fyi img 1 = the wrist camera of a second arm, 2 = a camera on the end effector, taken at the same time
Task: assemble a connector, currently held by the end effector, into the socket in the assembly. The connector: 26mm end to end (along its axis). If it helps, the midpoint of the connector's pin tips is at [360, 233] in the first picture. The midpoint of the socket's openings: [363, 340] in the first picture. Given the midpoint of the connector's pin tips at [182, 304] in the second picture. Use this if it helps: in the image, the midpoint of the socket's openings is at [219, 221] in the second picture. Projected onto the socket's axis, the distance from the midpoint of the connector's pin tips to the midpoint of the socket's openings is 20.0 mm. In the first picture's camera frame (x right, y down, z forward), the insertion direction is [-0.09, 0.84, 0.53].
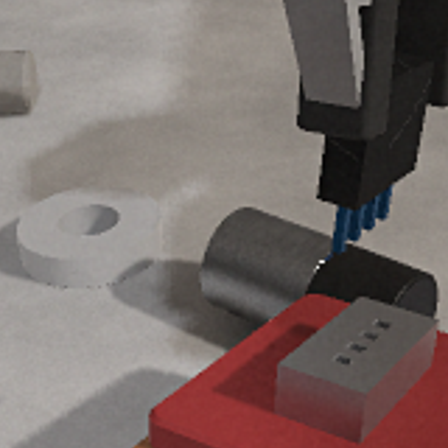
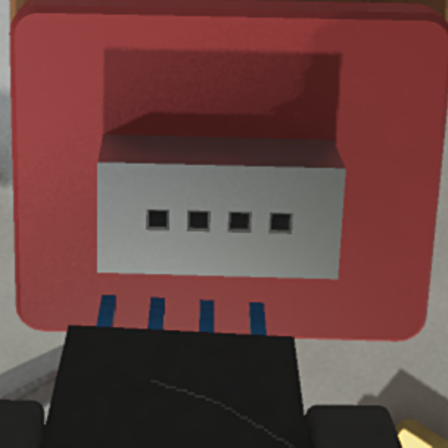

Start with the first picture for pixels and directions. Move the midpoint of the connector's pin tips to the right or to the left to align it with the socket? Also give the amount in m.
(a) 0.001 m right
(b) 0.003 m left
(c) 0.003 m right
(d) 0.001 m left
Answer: c
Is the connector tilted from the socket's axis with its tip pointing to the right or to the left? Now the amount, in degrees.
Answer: left, 2.1°
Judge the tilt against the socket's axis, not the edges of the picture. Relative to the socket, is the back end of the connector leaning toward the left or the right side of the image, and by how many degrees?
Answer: Toward the right side, 2.1 degrees
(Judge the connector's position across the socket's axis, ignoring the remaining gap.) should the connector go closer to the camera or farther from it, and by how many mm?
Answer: farther from the camera, 4 mm
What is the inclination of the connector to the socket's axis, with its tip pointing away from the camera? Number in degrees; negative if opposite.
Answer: +3.2
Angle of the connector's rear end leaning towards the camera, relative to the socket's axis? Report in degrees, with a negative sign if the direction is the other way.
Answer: +3.2
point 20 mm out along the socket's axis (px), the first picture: [378, 226]
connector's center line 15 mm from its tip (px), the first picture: [375, 140]
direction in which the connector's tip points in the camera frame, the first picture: [-0.12, 0.80, 0.58]
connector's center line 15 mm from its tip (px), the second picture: [177, 407]
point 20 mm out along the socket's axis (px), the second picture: [228, 312]
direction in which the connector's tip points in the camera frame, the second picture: [0.07, -0.30, 0.95]
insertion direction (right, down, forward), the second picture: [0.03, -0.25, 0.97]
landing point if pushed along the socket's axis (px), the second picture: [180, 214]
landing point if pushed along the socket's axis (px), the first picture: [346, 350]
